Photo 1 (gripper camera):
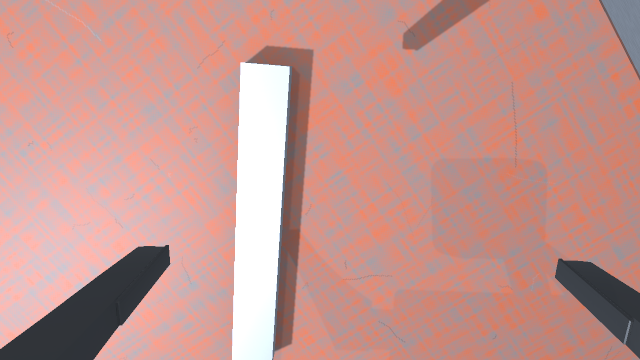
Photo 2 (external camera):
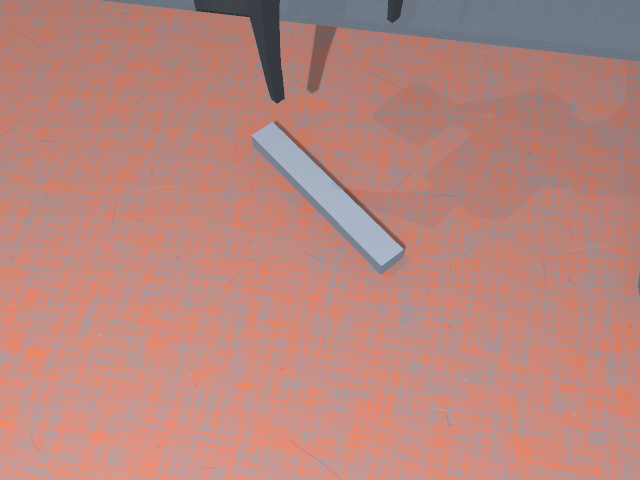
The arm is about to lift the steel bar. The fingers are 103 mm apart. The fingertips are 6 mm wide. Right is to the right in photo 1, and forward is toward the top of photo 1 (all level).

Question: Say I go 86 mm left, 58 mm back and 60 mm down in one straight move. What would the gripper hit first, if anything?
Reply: Nothing
